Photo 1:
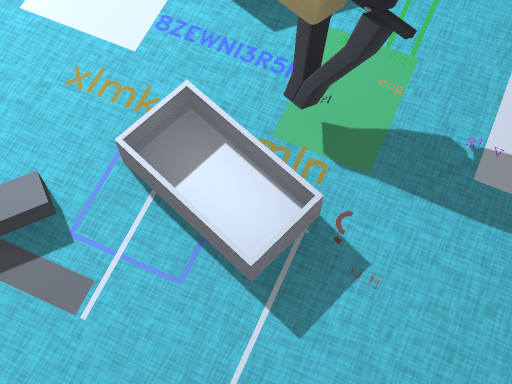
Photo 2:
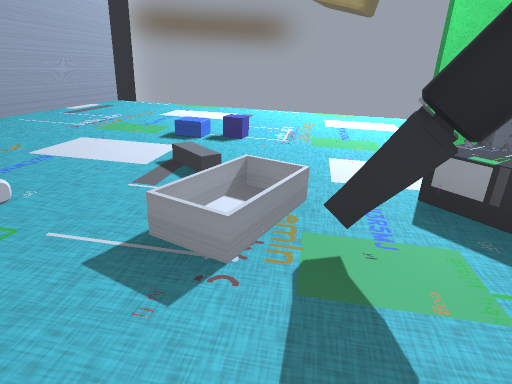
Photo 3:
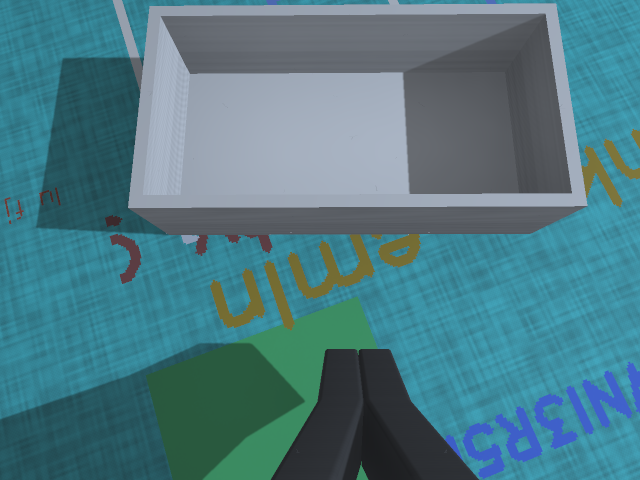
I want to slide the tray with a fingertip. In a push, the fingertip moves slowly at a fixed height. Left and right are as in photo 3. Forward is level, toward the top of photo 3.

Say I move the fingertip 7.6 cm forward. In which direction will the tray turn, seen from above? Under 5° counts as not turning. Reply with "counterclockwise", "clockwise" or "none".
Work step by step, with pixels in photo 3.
The push goes from (356, 381) to (353, 139).
In photo 3, it goes mostly up.
The center of mass is at (350, 132). Projected to the push's height, it's at (352, 114).
The push's line passes through the center of mass.
Pushing up, through the center of mass, slides it with almost no turn.
Answer: none

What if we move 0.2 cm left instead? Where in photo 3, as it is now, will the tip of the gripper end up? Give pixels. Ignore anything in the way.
(348, 381)

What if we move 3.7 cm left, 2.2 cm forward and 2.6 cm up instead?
(210, 297)
